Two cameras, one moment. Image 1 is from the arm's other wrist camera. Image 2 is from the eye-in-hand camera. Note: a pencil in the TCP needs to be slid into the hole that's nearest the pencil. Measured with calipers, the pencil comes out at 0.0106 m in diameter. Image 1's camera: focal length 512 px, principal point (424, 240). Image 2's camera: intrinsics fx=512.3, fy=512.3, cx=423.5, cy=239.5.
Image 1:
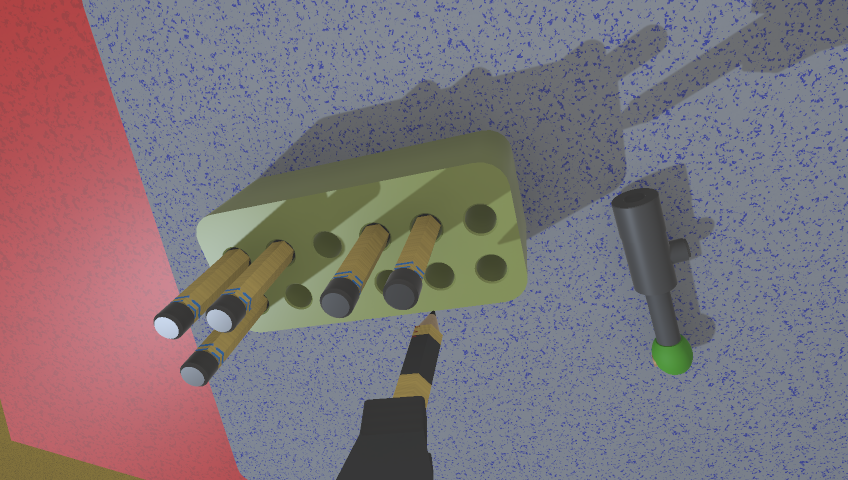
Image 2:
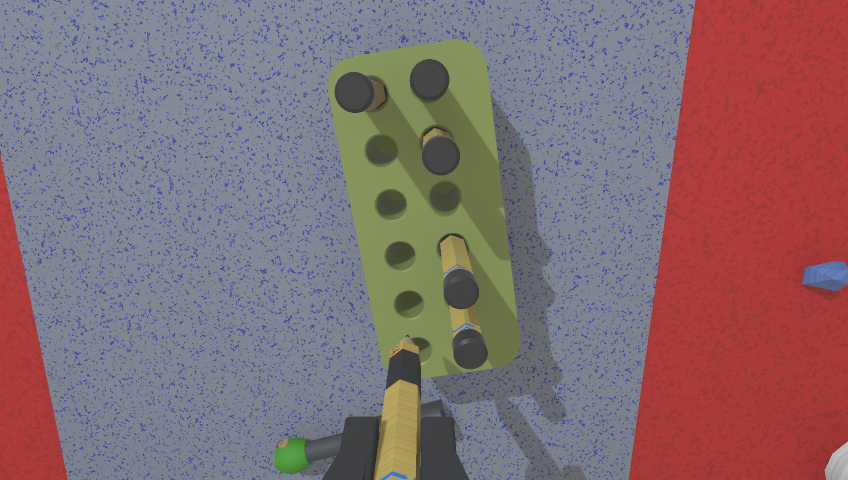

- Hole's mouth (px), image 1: (439, 276)
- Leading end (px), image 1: (433, 311)
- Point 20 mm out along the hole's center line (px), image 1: (431, 304)
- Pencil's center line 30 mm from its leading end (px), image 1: (418, 369)
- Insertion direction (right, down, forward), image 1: [0.17, -0.43, 0.89]
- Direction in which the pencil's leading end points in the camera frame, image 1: [0.17, -0.43, 0.89]
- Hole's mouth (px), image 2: (409, 305)
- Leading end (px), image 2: (407, 336)
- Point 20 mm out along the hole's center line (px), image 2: (407, 327)
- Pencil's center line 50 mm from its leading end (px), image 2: (401, 423)
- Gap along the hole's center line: 24.5 mm
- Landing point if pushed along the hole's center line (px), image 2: (409, 308)
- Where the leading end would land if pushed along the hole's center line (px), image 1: (443, 276)
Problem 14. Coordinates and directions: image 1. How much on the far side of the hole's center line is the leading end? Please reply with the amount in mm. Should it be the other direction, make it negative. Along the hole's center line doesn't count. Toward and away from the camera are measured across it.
-0.4
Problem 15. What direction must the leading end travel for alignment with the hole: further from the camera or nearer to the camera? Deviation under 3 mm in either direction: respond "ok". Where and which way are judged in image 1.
ok
